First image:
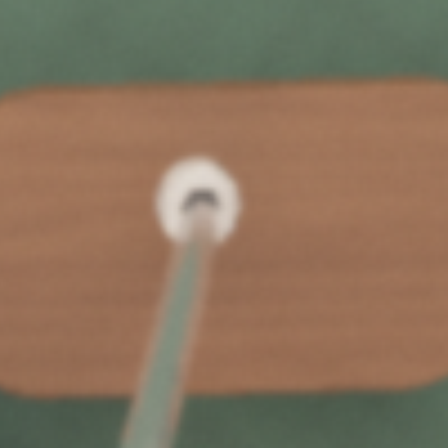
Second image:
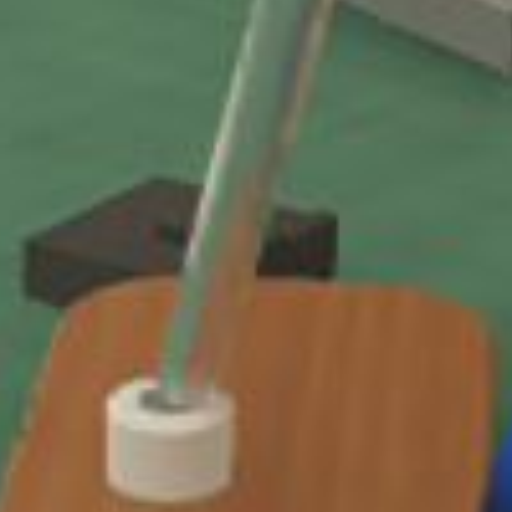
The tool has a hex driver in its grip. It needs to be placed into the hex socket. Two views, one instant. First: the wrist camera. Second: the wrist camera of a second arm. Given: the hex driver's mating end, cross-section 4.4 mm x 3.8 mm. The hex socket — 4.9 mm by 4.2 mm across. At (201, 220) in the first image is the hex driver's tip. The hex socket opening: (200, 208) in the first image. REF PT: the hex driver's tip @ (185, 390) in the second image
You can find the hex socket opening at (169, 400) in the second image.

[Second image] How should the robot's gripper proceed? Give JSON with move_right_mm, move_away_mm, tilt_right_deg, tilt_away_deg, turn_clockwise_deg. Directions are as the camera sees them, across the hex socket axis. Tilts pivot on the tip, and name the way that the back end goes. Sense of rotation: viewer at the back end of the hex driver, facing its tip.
{"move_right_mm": -1.1, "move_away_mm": 0.0, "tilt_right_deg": -12, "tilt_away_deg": 13, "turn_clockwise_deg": -18}
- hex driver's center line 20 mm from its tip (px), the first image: (180, 305)
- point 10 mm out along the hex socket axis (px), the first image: (211, 226)
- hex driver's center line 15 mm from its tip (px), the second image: (237, 203)
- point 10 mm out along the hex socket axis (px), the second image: (170, 257)
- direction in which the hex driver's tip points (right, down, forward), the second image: [-0.19, 0.73, 0.66]
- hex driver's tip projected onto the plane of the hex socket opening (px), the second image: (185, 400)
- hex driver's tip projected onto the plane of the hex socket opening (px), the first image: (200, 219)
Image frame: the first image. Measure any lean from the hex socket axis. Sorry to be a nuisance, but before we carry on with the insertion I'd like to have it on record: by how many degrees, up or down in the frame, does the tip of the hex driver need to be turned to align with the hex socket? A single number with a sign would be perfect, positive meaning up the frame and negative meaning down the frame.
-13°
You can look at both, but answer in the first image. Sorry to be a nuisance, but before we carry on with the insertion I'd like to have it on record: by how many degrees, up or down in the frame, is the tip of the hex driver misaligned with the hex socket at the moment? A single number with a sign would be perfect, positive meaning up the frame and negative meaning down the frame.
+13°
